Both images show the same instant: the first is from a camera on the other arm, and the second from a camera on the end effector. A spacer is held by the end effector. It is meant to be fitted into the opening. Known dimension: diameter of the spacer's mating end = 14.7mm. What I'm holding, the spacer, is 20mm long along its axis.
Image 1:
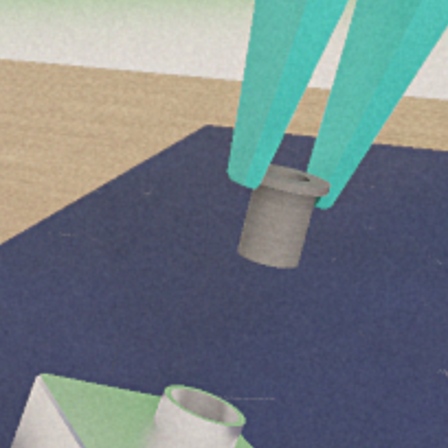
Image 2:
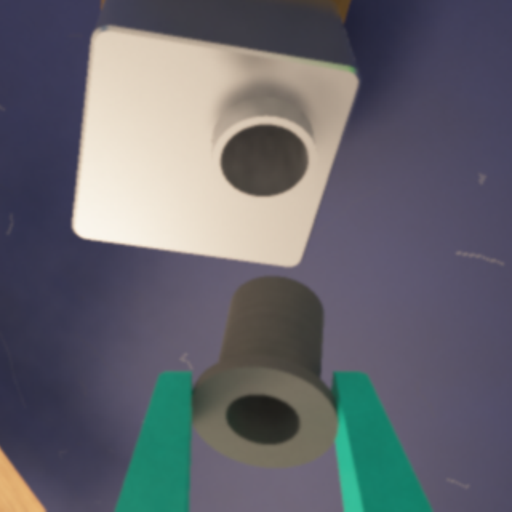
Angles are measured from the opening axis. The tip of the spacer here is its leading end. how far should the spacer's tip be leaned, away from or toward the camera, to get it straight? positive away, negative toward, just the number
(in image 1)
-4.7°
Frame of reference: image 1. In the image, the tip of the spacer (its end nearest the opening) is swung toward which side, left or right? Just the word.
right
